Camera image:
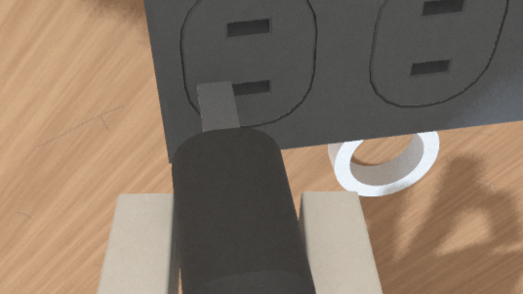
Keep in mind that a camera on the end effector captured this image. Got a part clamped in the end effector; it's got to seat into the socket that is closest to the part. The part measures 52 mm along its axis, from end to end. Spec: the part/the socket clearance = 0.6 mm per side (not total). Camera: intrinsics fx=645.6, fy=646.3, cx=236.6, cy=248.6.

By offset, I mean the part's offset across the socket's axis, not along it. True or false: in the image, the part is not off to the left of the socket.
False

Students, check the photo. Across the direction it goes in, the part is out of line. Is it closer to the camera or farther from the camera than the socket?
Farther
